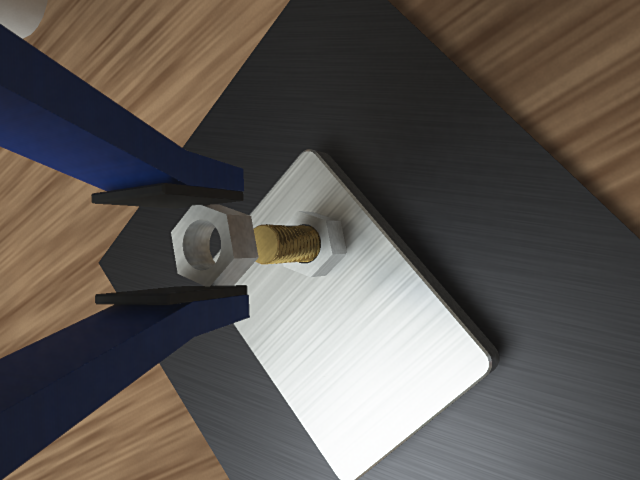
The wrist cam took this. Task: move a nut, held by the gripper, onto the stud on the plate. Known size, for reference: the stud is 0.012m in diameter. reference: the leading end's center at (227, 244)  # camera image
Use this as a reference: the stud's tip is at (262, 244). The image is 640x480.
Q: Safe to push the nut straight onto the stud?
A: Yes. It's lined up and straight, so push it straight on.
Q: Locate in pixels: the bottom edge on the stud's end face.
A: (262, 264)
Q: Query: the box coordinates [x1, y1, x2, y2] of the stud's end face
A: [246, 224, 278, 264]
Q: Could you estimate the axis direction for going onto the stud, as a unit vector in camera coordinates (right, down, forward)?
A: [0.51, 0.00, 0.86]
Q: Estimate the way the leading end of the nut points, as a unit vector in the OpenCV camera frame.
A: [0.51, 0.00, 0.86]
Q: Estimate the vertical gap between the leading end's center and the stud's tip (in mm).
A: 15.4
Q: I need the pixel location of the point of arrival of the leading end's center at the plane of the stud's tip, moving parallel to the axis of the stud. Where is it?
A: (262, 244)
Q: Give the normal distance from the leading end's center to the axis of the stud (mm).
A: 0.0
